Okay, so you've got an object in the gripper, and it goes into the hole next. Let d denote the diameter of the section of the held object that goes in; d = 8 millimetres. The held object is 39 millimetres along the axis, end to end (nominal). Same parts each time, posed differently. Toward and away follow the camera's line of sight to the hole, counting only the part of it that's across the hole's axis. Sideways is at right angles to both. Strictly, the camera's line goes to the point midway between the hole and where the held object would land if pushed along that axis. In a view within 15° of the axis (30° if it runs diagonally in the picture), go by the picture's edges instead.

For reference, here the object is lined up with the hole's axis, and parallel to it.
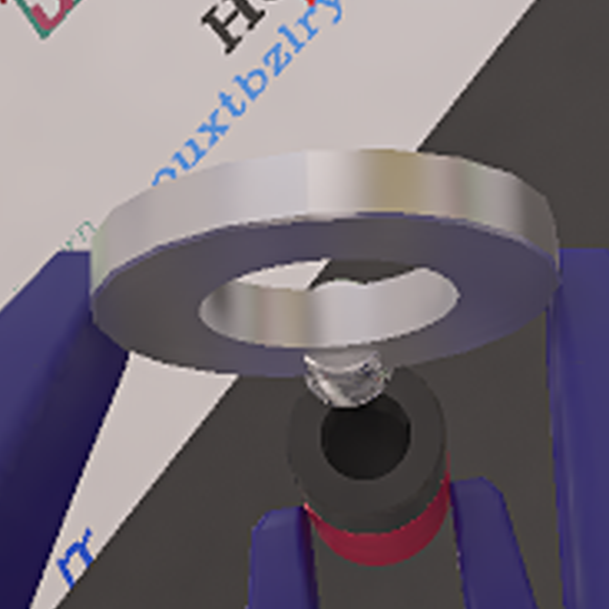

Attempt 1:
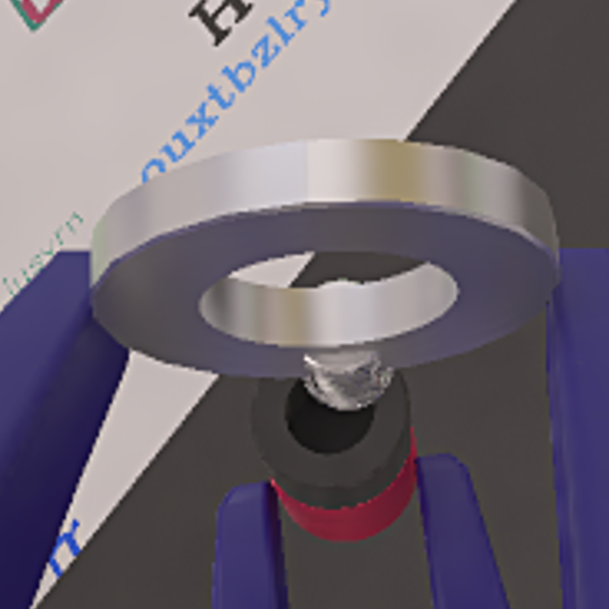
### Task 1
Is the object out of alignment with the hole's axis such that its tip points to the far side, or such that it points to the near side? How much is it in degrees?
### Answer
Near side, 1.5°
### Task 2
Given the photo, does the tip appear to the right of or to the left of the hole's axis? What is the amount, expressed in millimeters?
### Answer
Right, 2.6 mm
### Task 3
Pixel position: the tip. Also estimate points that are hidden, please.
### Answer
(348, 366)
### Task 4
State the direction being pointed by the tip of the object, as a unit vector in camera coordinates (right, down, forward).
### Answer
[-0.02, 0.52, 0.86]

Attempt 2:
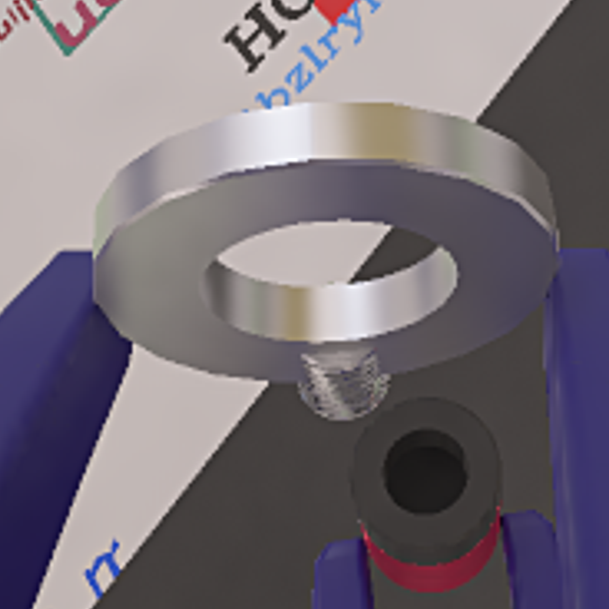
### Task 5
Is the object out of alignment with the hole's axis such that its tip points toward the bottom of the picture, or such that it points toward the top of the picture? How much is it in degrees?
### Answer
Down, 7.6°
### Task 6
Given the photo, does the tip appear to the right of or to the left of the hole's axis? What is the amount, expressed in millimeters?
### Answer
Left, 5.9 mm
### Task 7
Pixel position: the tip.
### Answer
(344, 378)
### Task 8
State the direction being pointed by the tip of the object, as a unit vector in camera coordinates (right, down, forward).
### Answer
[-0.03, 0.60, 0.80]

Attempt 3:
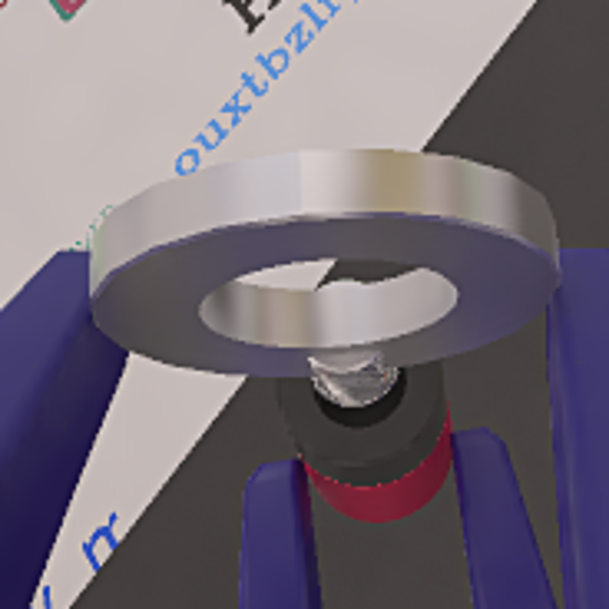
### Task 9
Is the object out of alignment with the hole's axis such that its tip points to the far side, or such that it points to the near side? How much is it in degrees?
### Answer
0.0°
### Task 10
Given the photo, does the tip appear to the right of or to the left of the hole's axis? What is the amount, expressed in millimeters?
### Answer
Right, 0.1 mm
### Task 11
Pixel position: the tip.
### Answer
(355, 363)
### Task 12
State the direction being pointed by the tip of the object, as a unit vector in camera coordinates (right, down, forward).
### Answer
[0.00, 0.49, 0.87]

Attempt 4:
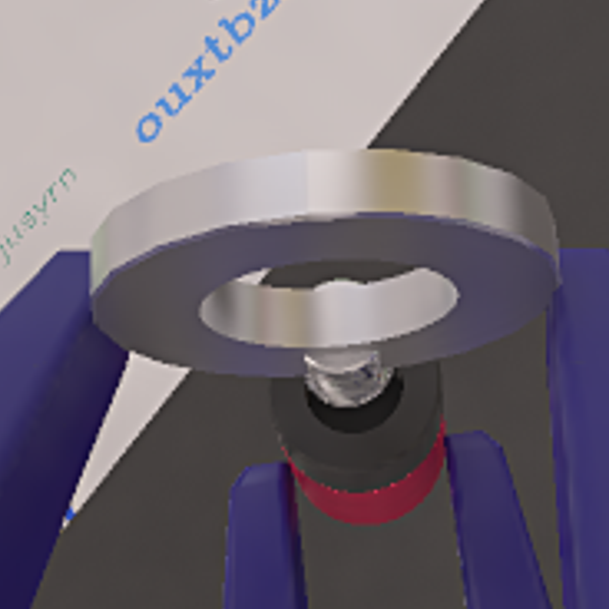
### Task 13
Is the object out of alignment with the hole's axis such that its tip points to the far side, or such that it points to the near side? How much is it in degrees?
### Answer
Near side, 1.5°
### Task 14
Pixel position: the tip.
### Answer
(349, 363)
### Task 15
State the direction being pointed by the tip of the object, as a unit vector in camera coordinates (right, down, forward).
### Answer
[-0.02, 0.49, 0.87]

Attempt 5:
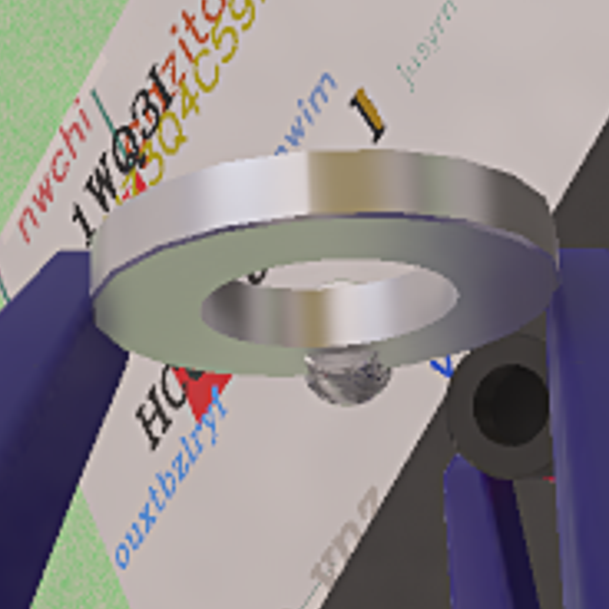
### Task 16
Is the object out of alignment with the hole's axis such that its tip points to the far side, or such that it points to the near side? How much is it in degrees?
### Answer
Far side, 14.7°
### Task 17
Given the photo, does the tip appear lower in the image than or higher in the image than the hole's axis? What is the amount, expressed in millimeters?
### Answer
Higher, 1.2 mm
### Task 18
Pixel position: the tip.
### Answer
(349, 363)
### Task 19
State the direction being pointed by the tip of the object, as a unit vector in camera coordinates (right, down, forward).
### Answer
[-0.02, 0.49, 0.87]

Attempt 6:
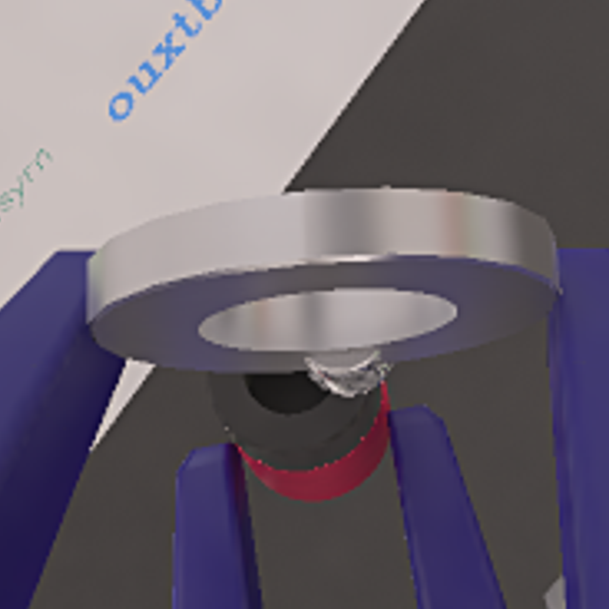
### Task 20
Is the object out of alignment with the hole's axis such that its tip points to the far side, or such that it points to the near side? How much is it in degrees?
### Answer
Far side, 2.7°
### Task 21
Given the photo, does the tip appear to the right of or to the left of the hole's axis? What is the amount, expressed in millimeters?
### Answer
Right, 5.3 mm
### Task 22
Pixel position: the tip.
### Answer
(350, 350)
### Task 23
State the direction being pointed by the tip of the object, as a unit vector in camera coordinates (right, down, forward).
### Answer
[-0.02, 0.40, 0.92]
